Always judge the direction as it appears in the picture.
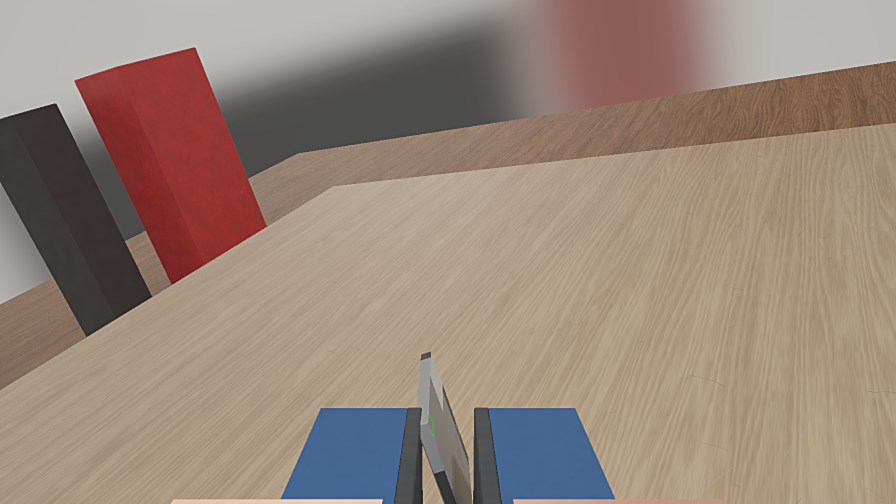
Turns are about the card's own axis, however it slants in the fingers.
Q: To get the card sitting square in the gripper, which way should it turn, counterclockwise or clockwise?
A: clockwise
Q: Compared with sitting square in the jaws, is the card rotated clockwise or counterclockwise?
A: counterclockwise
